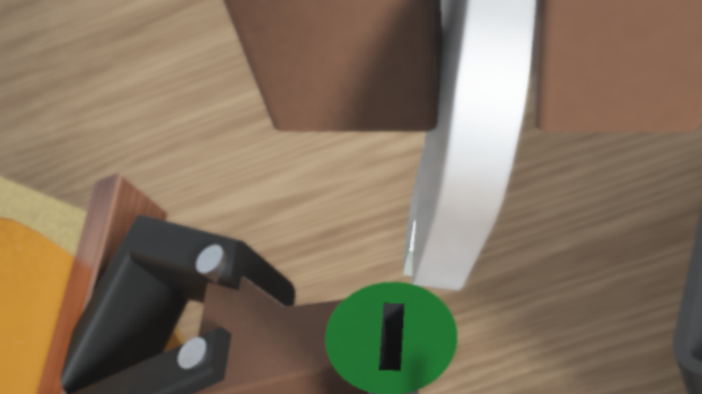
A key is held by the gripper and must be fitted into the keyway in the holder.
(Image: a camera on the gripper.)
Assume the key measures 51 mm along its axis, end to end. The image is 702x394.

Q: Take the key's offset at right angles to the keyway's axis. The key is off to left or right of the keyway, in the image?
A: Right
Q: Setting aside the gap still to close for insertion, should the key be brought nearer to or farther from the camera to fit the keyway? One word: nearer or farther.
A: nearer
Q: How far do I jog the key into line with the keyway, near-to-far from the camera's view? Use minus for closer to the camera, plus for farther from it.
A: -3.0 mm
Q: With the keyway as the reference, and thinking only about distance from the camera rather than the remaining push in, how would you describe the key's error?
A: Further from the camera than the target
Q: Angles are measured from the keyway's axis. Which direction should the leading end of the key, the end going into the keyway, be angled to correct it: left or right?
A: right
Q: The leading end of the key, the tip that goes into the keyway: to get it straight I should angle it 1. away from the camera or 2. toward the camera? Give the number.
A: 2
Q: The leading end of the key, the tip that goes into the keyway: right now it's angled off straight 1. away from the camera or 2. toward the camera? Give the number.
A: 1
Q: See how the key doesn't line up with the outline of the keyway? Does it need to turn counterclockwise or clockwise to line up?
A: counterclockwise
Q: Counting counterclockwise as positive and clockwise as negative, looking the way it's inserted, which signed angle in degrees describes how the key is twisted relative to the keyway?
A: -2.9°
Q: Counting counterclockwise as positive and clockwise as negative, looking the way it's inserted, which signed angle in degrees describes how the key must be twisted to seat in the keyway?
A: 2.9°
